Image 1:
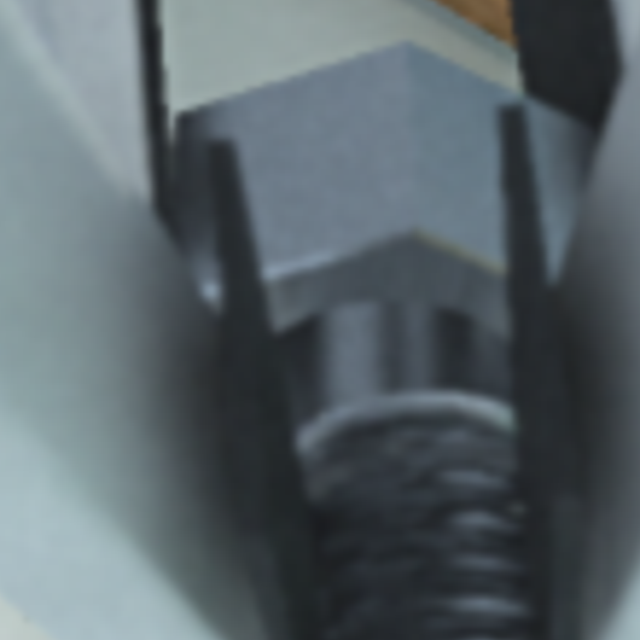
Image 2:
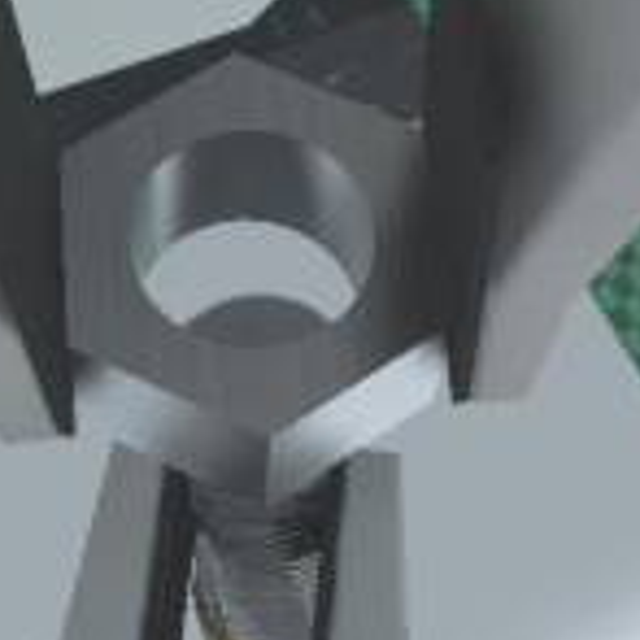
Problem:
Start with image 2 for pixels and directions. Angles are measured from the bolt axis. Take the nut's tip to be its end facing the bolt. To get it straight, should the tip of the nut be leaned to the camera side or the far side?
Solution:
Lean it 2.2° to the far side.
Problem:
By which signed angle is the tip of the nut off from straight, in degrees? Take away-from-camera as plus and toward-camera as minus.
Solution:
-2.2°
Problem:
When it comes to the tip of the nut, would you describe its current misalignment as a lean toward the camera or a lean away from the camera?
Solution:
Toward
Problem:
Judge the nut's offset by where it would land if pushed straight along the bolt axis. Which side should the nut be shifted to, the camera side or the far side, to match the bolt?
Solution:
The camera side, 3 mm.
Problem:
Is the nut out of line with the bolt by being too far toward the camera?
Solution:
No
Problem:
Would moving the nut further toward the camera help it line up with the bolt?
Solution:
Yes
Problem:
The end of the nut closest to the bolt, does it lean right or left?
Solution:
It leans left.
